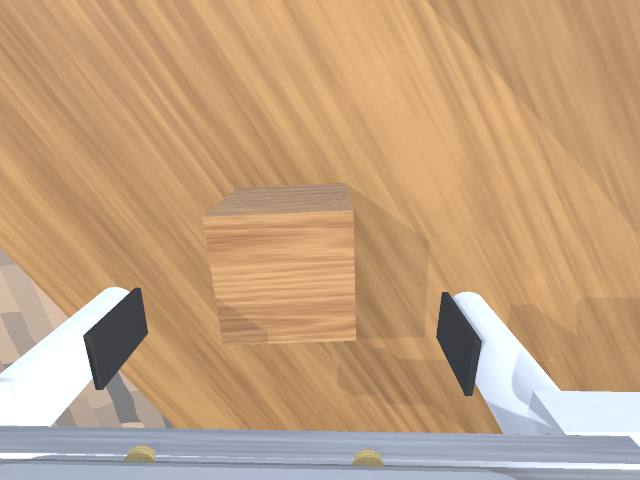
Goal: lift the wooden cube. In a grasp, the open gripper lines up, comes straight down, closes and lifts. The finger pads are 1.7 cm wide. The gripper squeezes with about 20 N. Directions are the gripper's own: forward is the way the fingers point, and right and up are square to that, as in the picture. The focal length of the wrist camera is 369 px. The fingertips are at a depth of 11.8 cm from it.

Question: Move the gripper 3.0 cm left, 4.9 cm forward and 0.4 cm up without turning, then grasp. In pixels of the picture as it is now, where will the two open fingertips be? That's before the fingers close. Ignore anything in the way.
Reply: (127, 245) and (339, 248)

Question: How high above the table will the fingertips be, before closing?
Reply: 2.3 cm

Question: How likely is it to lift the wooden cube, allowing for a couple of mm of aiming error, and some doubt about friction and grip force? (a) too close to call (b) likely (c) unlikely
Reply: c
